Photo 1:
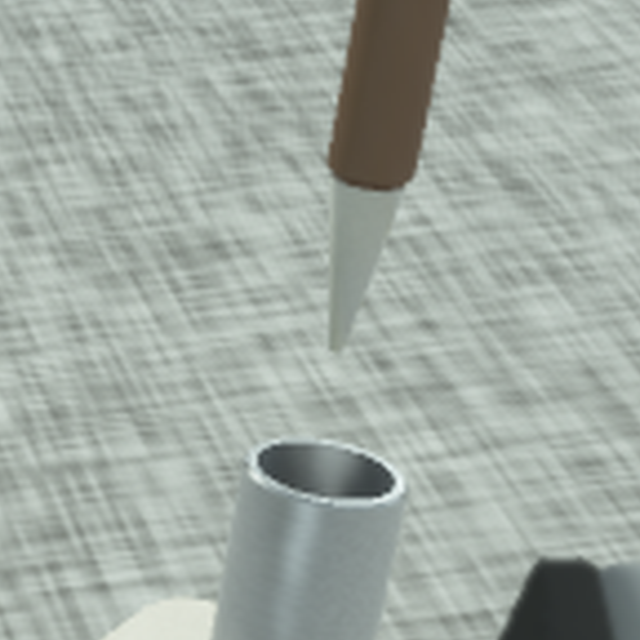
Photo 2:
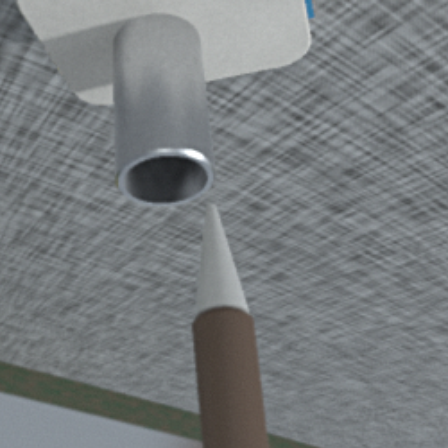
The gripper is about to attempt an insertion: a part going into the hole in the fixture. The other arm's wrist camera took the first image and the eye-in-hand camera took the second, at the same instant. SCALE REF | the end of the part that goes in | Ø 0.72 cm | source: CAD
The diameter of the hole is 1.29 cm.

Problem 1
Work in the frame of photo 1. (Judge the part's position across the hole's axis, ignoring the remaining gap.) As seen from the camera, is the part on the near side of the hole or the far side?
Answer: far
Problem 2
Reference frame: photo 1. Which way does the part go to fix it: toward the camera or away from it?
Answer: Toward the camera, 8.1 mm.
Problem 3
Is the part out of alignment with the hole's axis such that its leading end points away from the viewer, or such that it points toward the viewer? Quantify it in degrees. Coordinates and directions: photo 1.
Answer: 0°
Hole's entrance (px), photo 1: [325, 470]
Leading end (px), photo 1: [335, 350]
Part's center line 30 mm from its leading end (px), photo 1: [393, 49]
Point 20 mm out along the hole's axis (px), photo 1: [364, 273]
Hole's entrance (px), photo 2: [165, 180]
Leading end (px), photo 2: [210, 206]
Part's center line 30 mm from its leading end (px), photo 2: [231, 407]
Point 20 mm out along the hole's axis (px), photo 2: [174, 294]
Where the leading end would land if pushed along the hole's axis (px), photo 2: [205, 156]
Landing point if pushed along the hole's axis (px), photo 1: [319, 435]
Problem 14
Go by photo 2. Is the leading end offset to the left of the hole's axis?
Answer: No
